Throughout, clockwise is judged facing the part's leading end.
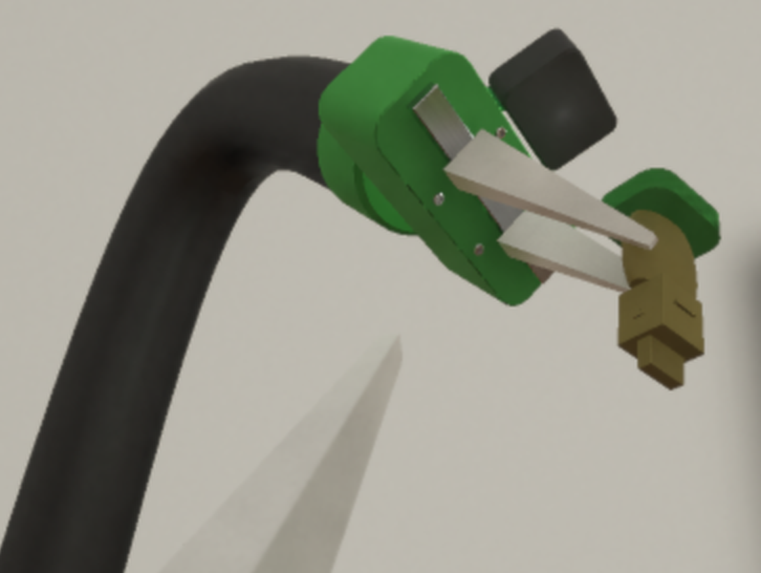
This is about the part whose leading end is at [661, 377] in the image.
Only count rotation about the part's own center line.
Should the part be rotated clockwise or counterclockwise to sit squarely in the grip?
clockwise

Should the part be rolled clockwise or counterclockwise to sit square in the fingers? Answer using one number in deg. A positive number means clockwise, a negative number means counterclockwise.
19.3
